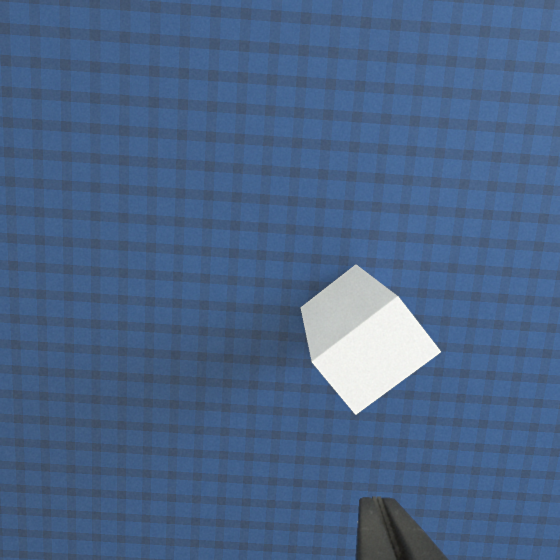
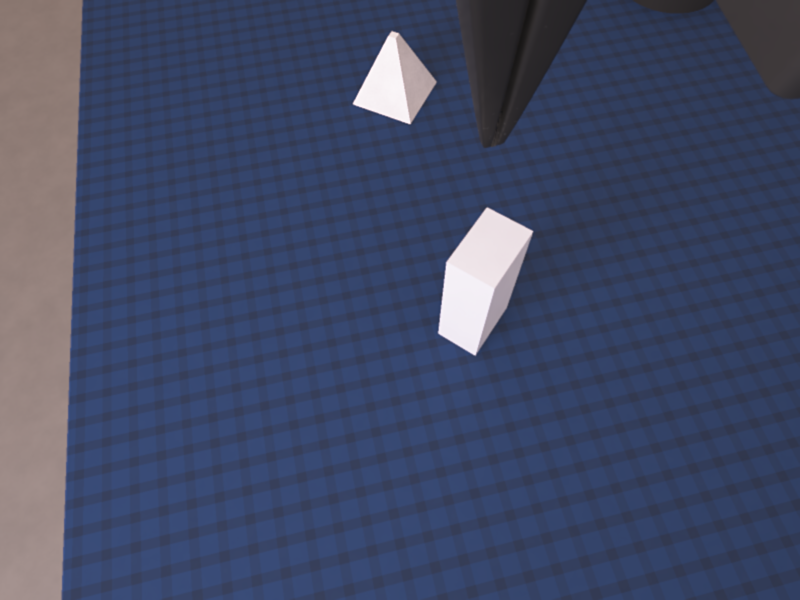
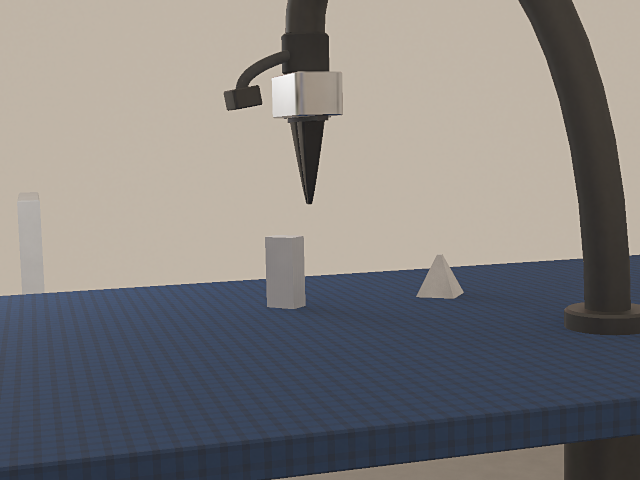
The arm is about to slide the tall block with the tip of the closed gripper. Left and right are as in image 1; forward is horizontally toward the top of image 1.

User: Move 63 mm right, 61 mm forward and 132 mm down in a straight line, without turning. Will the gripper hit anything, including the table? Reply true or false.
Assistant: true
